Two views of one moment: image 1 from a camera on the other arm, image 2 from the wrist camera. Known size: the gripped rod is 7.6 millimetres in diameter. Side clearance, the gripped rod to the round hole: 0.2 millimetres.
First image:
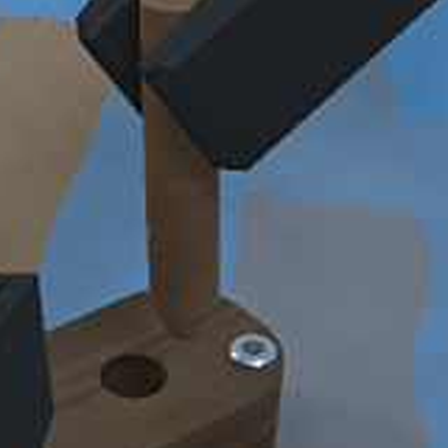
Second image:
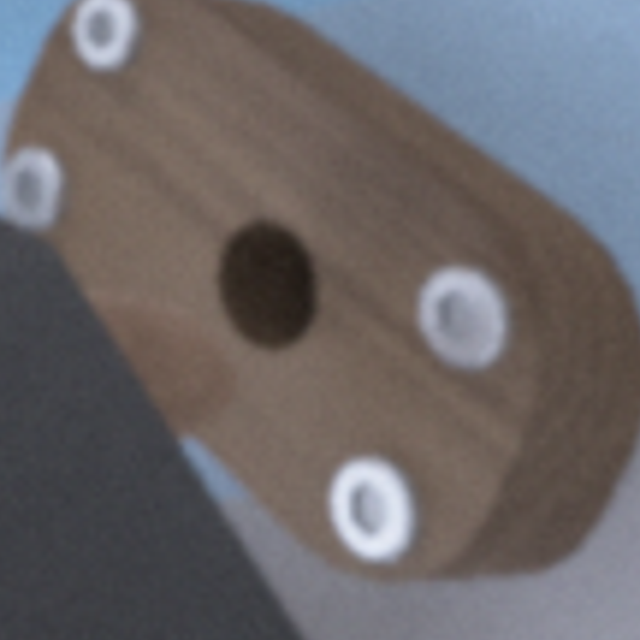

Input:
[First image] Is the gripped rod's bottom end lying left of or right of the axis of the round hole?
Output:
right
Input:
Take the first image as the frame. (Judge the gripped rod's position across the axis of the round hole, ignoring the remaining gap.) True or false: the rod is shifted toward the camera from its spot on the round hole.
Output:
True
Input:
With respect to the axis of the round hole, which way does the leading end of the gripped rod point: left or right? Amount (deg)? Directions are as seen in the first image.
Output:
2.8° right
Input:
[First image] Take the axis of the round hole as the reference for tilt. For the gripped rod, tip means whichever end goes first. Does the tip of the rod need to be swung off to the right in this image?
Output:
No.
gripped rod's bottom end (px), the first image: (184, 330)
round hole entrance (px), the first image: (133, 375)
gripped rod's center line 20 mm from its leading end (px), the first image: (181, 173)
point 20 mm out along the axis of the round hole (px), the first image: (134, 231)
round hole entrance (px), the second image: (266, 284)
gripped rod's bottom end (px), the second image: (213, 378)
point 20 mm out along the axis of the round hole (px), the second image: (70, 267)
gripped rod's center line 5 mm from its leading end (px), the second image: (164, 371)
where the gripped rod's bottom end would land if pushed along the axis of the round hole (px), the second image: (284, 382)
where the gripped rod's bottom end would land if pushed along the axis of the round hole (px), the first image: (183, 381)
